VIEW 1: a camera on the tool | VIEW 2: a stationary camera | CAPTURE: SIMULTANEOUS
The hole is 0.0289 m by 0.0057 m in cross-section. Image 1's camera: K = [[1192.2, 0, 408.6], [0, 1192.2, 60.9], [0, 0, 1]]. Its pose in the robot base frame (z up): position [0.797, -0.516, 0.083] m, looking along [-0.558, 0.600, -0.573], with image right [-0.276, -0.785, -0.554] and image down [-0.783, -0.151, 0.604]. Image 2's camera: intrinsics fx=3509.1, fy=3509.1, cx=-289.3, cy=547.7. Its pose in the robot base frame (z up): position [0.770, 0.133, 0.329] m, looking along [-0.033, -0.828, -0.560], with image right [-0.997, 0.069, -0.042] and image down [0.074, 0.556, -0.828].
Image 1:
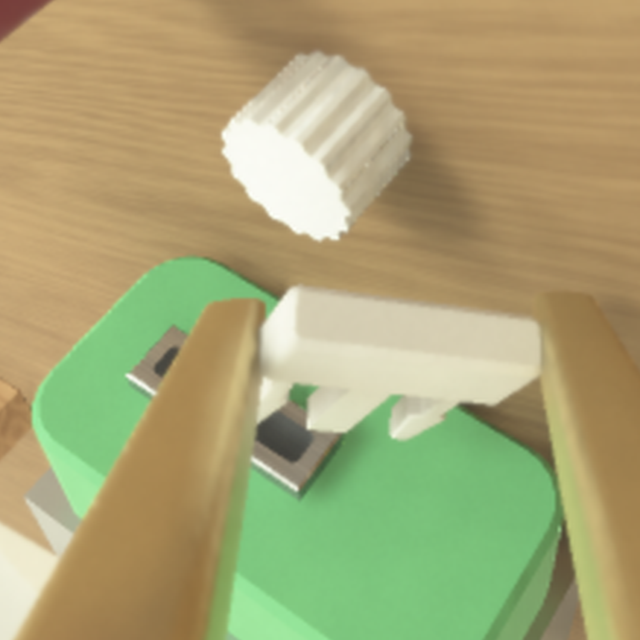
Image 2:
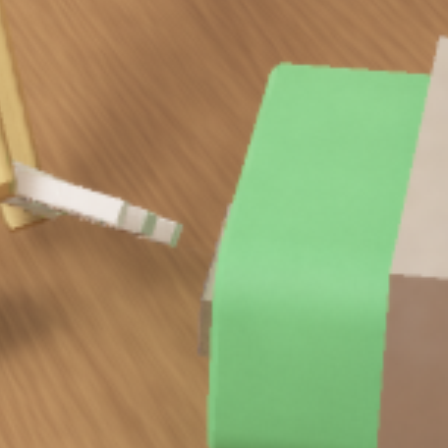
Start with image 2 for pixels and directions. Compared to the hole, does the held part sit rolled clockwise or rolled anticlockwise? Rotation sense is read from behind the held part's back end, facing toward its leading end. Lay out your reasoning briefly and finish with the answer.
Across its leading end, its midline runs from (145, 236) to (153, 212)
Matched to the hole, that would run from (149, 235) to (149, 213)
So it's rolled about 35° anticlockwise
Answer: Anticlockwise
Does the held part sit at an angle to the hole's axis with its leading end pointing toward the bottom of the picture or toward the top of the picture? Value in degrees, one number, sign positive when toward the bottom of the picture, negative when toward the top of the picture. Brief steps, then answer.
Leading end at (149, 224)
20 mm back along its center line: (55, 196)
If it were straight, that would be at (39, 214)
The difference has a component of 20.7 px toward the top of the picture
At about 5.56 px/mm, that's 20.7 / 5.56 = 3.7 mm
Its back end leans asin(3.7 / 20) = 11° that way, so its leading end points toward the bottom of the picture
Answer: 11
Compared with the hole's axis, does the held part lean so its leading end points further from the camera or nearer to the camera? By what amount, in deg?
Nearer, 21°
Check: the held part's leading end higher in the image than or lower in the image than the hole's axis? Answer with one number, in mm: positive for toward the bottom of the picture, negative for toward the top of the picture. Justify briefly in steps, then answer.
Leading end at (149, 224), hole at (213, 278)
Gap along the axis ≈ 13.9 mm
Pushed straight in, it lands at (227, 231)
Its miss has a component of 47.9 px toward the top of the picture
Scale that way ≈ 5.73 px/mm
Offset = 47.9 / 5.73 = 8.4 mm
Answer: -8.4
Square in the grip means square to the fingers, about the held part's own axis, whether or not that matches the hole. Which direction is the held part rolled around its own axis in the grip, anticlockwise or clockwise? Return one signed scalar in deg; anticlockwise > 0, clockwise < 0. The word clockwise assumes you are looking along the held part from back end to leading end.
-2
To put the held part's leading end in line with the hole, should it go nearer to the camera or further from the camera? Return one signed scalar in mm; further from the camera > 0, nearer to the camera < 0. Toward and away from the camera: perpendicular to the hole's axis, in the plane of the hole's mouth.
-16.6
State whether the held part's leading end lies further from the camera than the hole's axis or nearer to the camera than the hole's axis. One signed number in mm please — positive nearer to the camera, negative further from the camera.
-16.6
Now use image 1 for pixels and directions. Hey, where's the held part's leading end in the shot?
(325, 416)
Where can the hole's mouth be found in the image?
(232, 402)
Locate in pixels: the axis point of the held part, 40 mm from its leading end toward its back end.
(419, 330)
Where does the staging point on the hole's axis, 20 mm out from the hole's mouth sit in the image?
(215, 334)
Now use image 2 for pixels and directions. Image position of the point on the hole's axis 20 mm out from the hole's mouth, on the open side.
(98, 267)
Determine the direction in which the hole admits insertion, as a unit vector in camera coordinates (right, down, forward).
[0.97, 0.11, -0.24]
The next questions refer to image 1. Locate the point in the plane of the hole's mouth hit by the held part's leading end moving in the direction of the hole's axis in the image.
(331, 460)
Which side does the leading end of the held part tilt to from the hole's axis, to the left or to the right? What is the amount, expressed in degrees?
Left, 16°
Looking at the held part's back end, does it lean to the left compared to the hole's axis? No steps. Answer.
No
